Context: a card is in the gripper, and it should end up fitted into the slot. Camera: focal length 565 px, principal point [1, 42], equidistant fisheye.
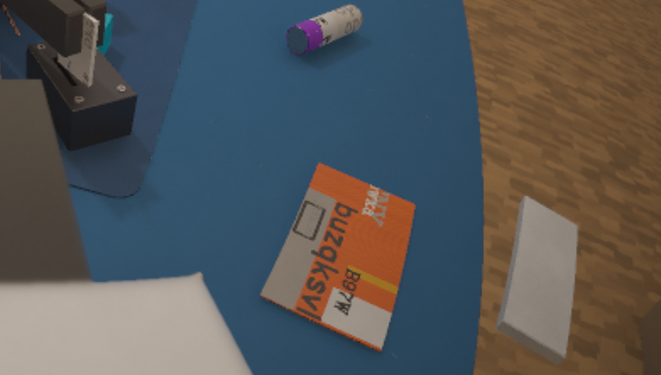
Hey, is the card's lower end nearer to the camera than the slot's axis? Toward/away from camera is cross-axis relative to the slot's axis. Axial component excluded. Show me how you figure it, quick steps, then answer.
Leading end at [74, 73], slot at [64, 70]
Gap along the axis ≈ 4.2 mm
Pushed straight in, it lands at [73, 81]
Its miss has a component of 10.3 px nearer to the camera
Scale that way ≈ 1.28 px/mm
Offset = 10.3 / 1.28 = 8.0 mm
Answer: Yes
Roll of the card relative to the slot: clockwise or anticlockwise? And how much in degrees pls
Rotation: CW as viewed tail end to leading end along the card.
9 deg anticlockwise
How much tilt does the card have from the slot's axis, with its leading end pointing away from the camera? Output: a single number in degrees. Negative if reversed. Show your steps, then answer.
Leading end at [74, 73]
10 mm back along its center line: [76, 54]
If it were straight, that would be at [75, 55]
The difference has a component of 0.8 px further from the camera
At about 1.26 px/mm, that's 0.8 / 1.26 = 0.6 mm
Its tail end leans asin(0.6 / 10) = 3° that way, so its leading end points nearer to the camera
Answer: -3
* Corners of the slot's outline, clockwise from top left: [51, 56], [56, 55], [77, 84], [72, 85]
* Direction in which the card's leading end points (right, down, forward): [-0.01, 0.87, 0.49]
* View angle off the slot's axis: 54 deg
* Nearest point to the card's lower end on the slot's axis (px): [64, 62]
